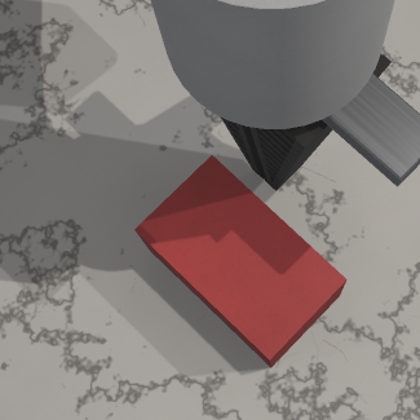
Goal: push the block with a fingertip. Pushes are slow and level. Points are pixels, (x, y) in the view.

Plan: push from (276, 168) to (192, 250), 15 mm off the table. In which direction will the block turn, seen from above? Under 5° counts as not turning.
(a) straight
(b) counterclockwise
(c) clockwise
b
